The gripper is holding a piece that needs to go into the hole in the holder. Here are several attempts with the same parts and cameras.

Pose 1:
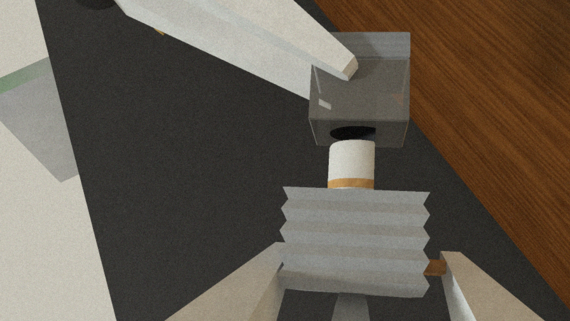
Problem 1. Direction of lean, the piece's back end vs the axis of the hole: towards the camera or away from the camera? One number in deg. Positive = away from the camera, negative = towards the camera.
0.0
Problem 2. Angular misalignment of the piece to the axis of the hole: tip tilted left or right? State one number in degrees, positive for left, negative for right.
0.0
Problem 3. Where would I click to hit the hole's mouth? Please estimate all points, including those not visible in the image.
x=358, y=134
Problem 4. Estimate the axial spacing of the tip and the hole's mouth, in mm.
3.7

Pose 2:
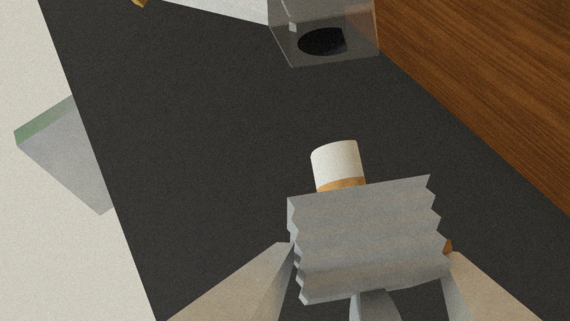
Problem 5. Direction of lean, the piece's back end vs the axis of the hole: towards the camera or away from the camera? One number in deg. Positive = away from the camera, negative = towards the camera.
-0.9
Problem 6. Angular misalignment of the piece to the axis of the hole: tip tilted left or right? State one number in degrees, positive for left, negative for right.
7.0
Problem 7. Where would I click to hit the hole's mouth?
x=327, y=42
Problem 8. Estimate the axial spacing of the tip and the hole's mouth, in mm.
26.2

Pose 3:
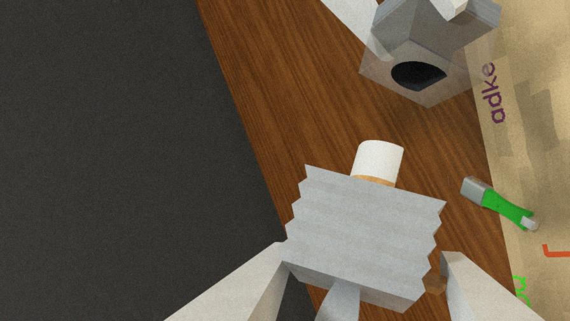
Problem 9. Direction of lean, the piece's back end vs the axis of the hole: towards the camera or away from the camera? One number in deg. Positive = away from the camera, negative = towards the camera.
2.4
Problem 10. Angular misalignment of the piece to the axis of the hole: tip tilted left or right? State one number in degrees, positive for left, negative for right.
-1.3
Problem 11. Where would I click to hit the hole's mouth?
x=419, y=77
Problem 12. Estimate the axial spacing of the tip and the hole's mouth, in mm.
22.2

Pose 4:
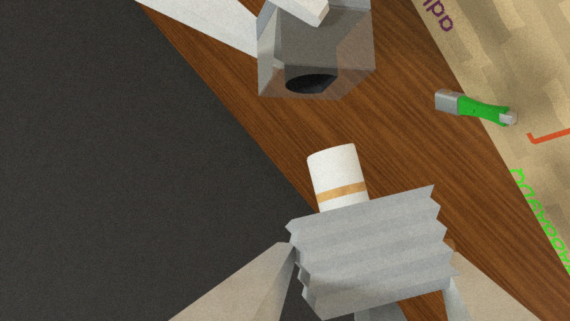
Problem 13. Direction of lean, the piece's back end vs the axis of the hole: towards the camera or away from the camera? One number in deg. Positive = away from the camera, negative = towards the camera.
4.3
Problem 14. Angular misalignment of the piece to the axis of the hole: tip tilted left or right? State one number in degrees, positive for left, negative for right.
11.2
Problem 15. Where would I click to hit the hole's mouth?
x=313, y=84
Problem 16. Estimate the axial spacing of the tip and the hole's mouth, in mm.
19.8

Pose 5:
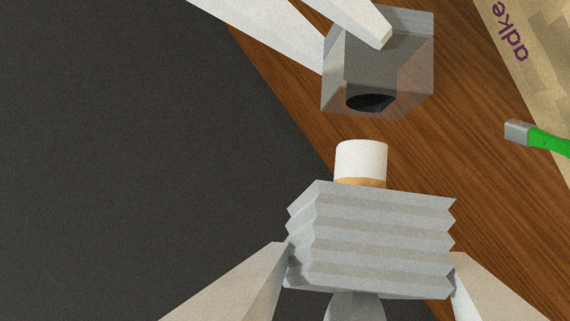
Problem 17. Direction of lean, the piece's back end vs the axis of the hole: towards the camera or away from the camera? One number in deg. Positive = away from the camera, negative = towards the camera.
-1.6
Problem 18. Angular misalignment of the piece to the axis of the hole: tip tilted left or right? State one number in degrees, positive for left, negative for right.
-1.9
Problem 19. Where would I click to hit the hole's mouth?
x=373, y=103
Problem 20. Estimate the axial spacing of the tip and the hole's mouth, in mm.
15.3

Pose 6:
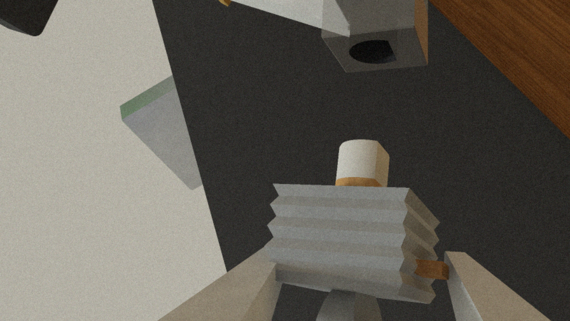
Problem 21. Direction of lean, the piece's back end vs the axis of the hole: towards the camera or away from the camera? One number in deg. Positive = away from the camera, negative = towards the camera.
-1.3
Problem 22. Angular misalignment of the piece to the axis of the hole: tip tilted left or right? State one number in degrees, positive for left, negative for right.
-3.3
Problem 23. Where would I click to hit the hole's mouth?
x=376, y=52
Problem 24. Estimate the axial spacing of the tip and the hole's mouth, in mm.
30.0

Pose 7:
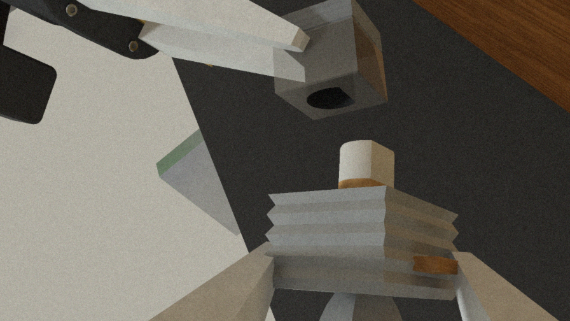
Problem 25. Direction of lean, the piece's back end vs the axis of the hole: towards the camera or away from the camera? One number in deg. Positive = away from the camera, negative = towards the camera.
2.5
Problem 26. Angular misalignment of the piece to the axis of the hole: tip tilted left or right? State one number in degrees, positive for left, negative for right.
-7.2
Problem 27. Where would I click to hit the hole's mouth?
x=333, y=98
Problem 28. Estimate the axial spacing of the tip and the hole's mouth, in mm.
18.8

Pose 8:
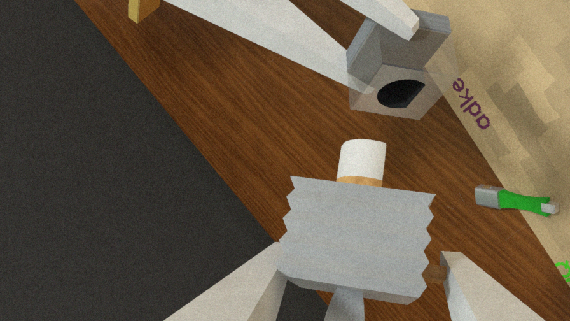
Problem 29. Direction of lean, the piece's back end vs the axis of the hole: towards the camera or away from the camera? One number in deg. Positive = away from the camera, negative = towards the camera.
9.8
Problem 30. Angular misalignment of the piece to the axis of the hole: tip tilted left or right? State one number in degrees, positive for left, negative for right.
-12.1
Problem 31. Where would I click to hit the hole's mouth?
x=402, y=94
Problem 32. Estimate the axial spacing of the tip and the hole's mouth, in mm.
26.3
